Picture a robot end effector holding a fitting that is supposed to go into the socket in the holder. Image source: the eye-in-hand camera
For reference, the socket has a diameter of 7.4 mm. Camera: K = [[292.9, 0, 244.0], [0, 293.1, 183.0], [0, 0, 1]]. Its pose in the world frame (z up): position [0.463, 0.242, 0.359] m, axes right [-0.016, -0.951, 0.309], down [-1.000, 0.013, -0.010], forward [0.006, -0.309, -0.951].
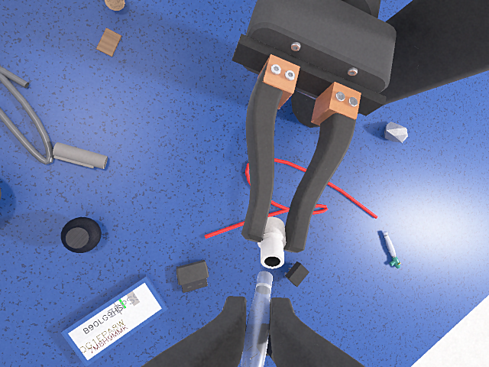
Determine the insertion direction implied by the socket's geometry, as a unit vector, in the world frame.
[0.60, -0.30, -0.74]
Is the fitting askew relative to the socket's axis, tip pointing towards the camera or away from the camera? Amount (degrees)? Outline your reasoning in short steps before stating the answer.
If it were straight, the fitting would be seen about 54° from end-on
It's seen about 57° from end-on
Its rear end leans 57 - 54 = 3° away from the camera, so its tip points towards the camera
=> Towards, 3 degrees
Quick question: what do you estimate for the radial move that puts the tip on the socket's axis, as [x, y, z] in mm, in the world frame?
[-0.6, -3.2, 0.8]
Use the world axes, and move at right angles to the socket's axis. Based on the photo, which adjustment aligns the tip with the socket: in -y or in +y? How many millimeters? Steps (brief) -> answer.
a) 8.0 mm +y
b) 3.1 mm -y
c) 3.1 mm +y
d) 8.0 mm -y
Move right ≈ 3.2 mm, along [0.01, -0.92, 0.38]
Move away from the camera ≈ 0.8 mm, along [-0.80, -0.23, -0.55]
y: 3.2 × -0.92 + 0.8 × -0.23 = -3.1 mm
=> b
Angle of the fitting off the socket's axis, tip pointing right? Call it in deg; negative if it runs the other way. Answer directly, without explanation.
8
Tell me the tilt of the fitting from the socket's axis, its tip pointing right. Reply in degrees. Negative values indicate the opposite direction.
8
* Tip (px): [265, 275]
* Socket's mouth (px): [272, 261]
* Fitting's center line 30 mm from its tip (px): [254, 347]
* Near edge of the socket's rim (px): [272, 256]
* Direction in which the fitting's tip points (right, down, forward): [0.18, -0.63, 0.76]
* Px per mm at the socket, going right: 2.2
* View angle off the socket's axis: 52 degrees
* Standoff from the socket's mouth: 8.0 mm
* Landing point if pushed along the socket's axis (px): [265, 260]
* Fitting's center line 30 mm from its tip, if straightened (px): [266, 347]
